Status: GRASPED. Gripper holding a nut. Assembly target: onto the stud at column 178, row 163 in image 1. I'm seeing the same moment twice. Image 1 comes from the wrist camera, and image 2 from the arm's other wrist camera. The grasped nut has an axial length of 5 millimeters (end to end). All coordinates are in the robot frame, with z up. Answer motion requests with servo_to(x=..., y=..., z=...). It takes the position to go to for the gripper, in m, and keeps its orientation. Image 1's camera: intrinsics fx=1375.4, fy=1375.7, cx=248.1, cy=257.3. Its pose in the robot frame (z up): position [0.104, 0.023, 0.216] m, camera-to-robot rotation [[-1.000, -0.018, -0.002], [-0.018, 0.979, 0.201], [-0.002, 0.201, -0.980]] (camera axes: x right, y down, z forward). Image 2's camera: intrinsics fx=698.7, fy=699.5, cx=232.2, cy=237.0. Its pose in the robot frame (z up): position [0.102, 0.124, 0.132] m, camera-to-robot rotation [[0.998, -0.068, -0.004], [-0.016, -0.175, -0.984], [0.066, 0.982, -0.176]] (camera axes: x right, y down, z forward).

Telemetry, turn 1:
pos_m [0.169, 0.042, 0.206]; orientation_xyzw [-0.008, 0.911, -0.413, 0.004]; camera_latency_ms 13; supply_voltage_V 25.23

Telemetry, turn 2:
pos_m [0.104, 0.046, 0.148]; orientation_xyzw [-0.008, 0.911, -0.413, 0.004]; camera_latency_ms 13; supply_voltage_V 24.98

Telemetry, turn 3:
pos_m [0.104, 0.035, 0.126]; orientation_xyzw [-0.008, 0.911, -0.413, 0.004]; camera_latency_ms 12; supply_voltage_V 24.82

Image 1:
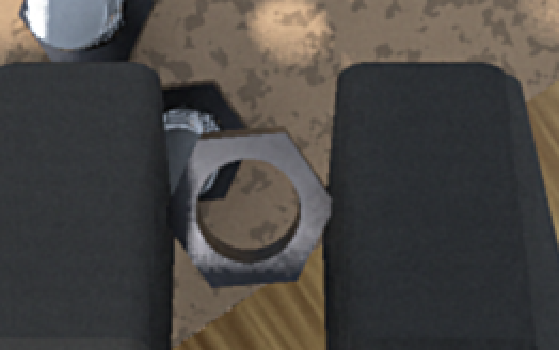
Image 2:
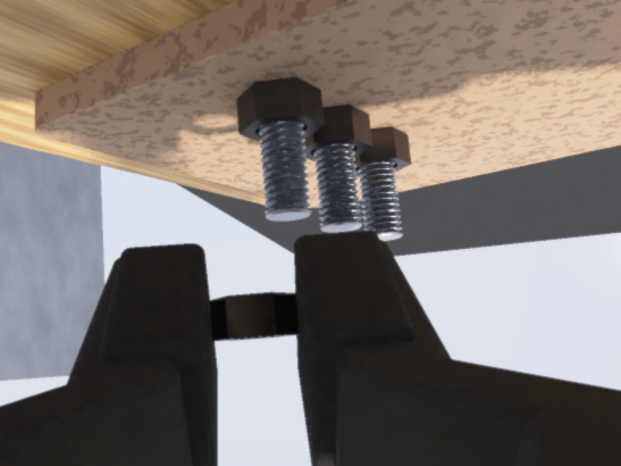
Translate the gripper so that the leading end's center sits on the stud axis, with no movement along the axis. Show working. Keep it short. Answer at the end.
Now at [0.104, 0.035, 0.126]
Move by [0.005, -0.001, 0.000]
x: 0.104 + 0.005 = 0.109
y: 0.035 - 0.001 = 0.034
z: 0.126 + 0.000 = 0.126
Answer: servo_to(x=0.109, y=0.034, z=0.126)
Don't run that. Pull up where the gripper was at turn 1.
[0.169, 0.042, 0.206]
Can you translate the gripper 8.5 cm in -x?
servo_to(x=0.019, y=0.035, z=0.126)
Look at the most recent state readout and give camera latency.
12 ms
